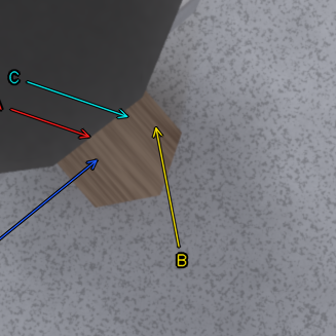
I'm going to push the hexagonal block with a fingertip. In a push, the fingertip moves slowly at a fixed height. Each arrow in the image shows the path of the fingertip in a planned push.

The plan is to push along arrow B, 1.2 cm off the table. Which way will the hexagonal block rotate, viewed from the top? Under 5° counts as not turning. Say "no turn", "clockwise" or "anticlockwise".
anticlockwise
